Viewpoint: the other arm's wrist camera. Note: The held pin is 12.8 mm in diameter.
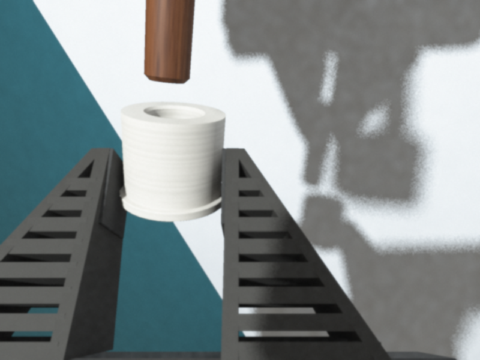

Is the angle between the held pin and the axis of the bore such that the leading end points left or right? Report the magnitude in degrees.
Left, 3 degrees

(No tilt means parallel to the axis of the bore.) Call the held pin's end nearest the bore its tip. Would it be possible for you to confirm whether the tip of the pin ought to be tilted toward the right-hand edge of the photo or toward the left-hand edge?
It ought to be tilted toward the right-hand edge.

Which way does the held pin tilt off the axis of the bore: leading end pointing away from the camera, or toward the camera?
Toward

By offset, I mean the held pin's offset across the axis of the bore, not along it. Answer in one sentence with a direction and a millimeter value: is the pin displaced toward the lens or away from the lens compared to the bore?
It is displaced 12 mm away from the lens.

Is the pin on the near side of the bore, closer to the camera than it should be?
No

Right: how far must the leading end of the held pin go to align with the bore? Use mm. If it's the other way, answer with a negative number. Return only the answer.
+2

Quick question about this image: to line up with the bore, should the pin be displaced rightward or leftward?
It should be displaced rightward.

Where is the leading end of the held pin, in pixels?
(167, 81)

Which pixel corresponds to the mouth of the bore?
(174, 111)

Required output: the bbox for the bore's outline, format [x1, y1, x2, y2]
[146, 105, 202, 118]

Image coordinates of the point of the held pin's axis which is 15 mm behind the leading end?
(169, 24)

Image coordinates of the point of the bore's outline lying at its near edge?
(175, 117)

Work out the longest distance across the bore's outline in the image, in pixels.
56 px

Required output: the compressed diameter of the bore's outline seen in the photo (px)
12 px

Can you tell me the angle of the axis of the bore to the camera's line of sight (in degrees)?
78 degrees

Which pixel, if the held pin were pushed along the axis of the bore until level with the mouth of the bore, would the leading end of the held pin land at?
(167, 101)

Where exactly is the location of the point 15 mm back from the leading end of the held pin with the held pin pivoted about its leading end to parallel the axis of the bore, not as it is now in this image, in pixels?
(166, 23)
